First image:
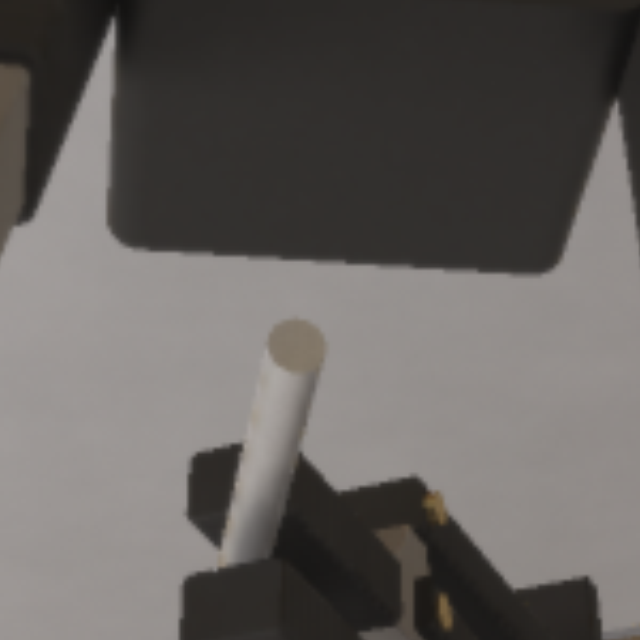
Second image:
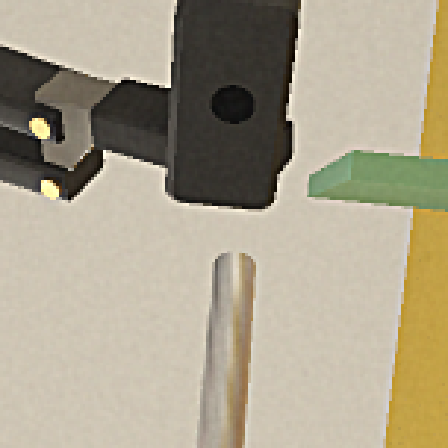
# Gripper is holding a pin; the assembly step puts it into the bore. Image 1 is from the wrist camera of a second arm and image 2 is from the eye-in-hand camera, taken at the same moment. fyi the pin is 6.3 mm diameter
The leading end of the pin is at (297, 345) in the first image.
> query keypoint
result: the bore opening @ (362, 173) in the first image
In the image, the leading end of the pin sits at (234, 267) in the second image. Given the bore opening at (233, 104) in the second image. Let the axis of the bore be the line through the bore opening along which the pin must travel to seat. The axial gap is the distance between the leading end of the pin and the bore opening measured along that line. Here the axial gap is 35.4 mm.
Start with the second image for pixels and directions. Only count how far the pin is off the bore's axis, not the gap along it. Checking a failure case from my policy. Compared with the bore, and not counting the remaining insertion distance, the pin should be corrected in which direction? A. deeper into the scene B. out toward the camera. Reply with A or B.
B
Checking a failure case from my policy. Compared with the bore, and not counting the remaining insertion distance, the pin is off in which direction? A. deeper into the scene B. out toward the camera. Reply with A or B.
A
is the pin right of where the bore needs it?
yes
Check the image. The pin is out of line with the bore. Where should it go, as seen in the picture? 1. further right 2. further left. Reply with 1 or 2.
2
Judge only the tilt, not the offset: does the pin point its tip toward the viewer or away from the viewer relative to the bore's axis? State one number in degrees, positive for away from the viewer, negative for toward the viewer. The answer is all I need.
-1.8
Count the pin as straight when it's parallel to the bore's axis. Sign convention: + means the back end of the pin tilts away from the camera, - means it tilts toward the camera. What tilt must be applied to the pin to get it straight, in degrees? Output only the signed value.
-1.8
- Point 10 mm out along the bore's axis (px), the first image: (349, 235)
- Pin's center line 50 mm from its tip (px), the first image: (245, 553)
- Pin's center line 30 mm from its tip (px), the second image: (220, 429)
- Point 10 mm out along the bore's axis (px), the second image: (228, 142)
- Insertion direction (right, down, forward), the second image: [0.11, -0.75, 0.65]
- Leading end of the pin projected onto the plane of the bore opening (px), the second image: (250, 120)
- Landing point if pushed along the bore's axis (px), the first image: (333, 143)
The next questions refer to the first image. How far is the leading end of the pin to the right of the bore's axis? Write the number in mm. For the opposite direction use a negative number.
-3
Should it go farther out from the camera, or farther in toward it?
Farther in toward the camera, 3 mm.
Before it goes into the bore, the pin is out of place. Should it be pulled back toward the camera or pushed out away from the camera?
Pulled back
